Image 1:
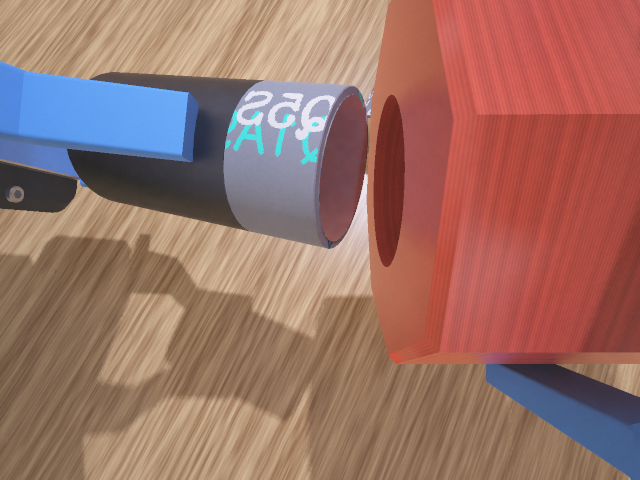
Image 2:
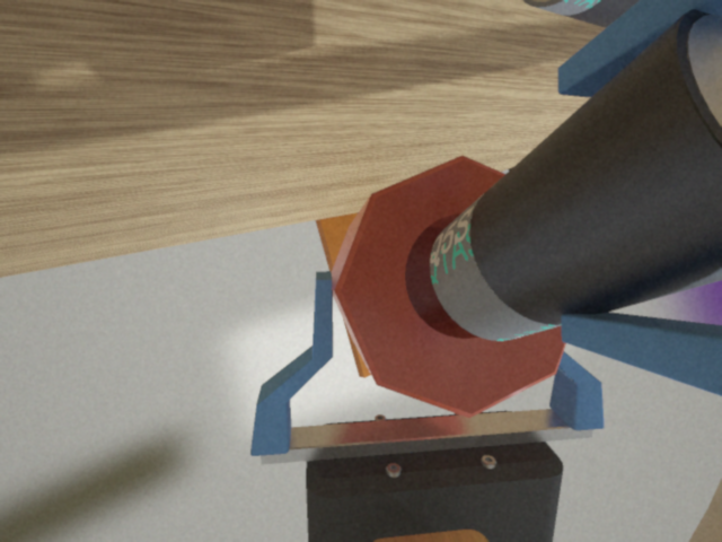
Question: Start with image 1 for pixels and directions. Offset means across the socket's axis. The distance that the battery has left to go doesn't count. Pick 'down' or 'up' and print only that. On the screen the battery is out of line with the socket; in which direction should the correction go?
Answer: down

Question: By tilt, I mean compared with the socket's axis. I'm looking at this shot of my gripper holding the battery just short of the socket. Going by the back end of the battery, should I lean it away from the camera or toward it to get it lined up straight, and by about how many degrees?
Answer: Toward the camera, 21°

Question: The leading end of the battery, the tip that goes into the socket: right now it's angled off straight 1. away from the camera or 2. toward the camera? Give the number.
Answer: 2

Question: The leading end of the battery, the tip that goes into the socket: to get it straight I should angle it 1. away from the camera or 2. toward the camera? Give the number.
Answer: 1

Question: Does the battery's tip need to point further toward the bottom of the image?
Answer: No

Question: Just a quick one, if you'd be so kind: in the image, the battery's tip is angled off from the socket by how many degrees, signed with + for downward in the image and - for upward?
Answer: +8°

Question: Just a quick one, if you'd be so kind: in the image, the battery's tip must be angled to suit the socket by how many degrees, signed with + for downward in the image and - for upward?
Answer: -8°
